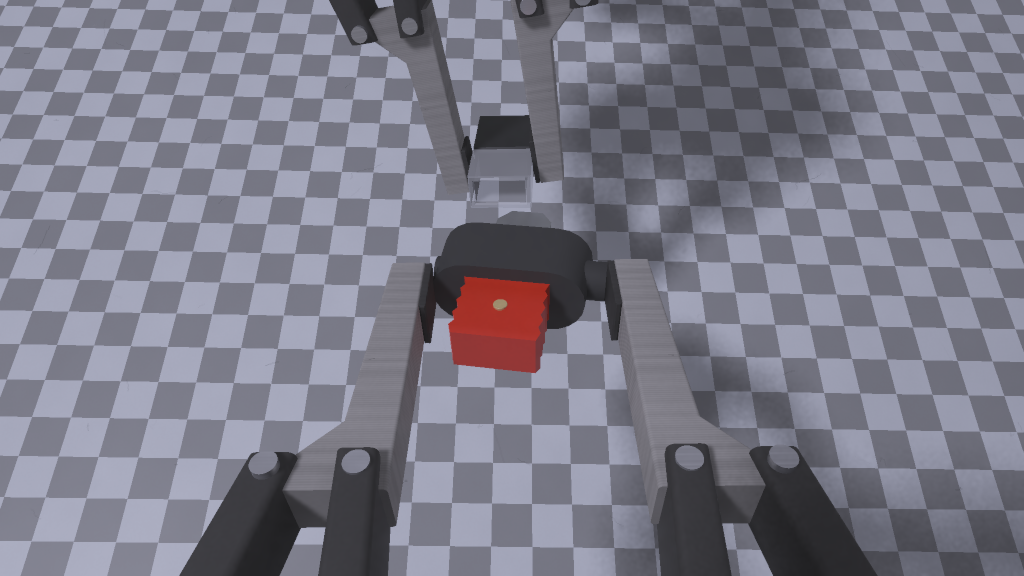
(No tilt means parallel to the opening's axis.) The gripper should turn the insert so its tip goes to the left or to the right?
So the tip goes to the left.
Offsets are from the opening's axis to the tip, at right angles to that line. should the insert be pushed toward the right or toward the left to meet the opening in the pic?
toward the left
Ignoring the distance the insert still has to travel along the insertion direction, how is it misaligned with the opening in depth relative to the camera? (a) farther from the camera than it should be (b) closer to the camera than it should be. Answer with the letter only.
b
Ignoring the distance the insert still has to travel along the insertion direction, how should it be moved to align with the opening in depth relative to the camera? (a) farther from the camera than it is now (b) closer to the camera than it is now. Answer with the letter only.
a
